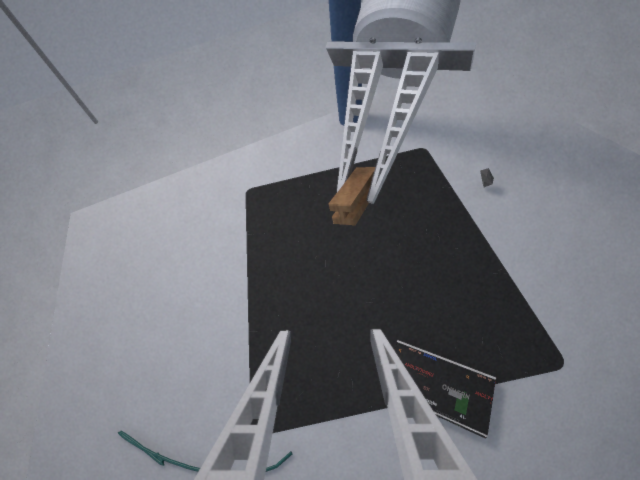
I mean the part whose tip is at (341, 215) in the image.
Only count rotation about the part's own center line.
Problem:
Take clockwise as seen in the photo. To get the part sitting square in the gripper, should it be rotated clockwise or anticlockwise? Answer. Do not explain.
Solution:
Clockwise
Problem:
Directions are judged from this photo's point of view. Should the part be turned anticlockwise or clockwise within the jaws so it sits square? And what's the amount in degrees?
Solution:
Clockwise, 10.8°
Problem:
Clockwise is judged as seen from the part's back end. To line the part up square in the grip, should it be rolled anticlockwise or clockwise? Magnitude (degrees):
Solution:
Anticlockwise, 10.8°
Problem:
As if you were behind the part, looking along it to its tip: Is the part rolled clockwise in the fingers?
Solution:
Yes
